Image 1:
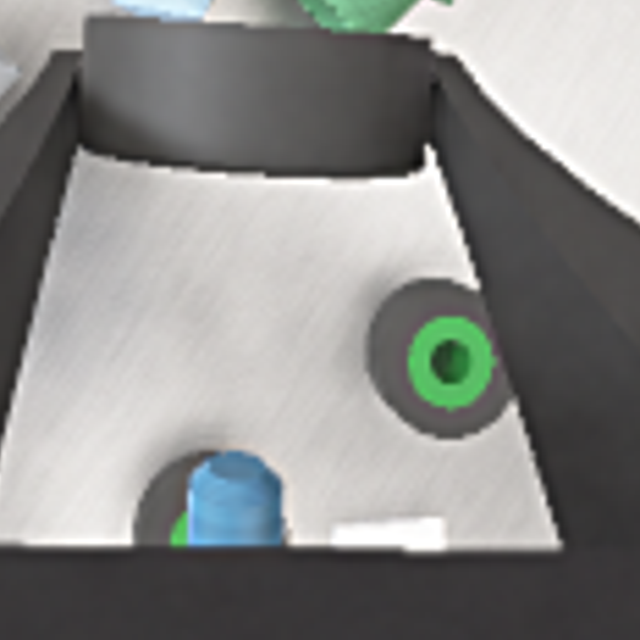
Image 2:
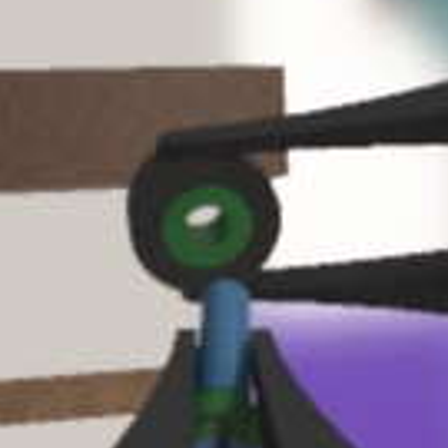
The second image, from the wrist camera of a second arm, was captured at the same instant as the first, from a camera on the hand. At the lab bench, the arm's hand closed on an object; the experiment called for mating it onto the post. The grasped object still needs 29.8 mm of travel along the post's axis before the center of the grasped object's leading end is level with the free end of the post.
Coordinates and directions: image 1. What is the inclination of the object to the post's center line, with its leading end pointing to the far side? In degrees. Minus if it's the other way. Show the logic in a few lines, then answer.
If it were straight, the object would be seen about 74° from end-on
It's seen about 85° from end-on
Its back end leans 85 - 74 = 11° to the far side, so its leading end points to the near side
Answer: -11

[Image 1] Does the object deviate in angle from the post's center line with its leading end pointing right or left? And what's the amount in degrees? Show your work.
Leading end at [250, 158]
10 mm back along its center line: [256, 58]
If it were straight, that would be at [252, 61]
The difference has a component of 4.2 px right
At about 9.78 px/mm, that's 4.2 / 9.78 = 0.4 mm
Its back end leans asin(0.4 / 10) = 2° that way, so its leading end points left
Answer: 2° left

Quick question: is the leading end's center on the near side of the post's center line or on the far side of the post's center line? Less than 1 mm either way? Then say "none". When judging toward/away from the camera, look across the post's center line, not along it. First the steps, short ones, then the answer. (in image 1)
Image 1: leading end at [250, 158], post at [236, 465]
Image 2: leading end at [207, 227], post at [226, 295]
Let g be the gap along the axis, d the offset away from image 1's camera, and s the offset to the right in image 1
s ≈ 0.8 mm
In image 1 it looks 28.7 mm out along the axis: 0.88 g + 0.47 d = 28.7
In image 2 it looks -4.8 mm across the axis (right is positive): -0.99 d + 0.16 s = -4.8
Solving: g = 30.0 mm, d = 5.0 mm
Answer: far side

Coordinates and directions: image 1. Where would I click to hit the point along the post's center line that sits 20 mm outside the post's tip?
[240, 270]

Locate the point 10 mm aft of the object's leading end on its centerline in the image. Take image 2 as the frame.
[201, 210]

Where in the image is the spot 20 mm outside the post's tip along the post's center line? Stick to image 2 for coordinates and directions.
[227, 244]

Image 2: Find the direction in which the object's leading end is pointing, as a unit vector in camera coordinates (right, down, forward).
[0.15, 0.41, -0.90]

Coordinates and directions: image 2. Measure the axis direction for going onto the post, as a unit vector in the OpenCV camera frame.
[-0.04, 0.48, -0.88]

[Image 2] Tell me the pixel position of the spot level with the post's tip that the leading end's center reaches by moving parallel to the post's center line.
[201, 301]

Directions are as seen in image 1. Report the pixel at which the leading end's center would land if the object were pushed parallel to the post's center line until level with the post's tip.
[245, 441]

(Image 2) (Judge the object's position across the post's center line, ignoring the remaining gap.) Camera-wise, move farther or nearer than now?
Nearer

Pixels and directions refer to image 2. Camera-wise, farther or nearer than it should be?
Farther
